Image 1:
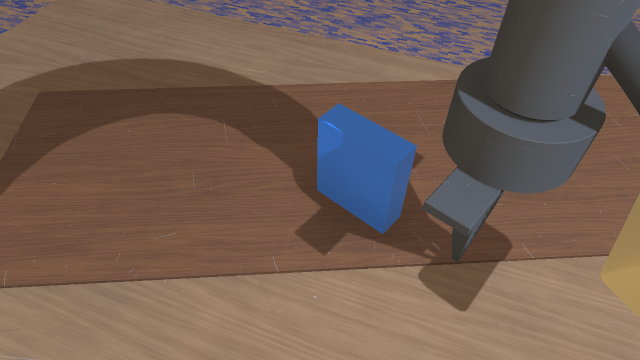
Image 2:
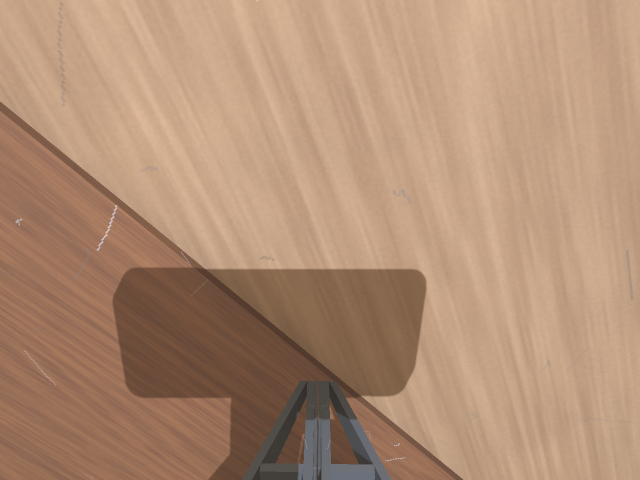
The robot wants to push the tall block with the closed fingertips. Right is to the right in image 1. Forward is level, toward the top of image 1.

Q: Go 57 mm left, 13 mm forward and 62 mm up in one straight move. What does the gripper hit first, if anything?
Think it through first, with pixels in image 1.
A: Path of the gripper's tip: (457, 256) to (378, 175)
Height above the table: 11 mm to 73 mm
Nothing is in the way.
Answer: Nothing
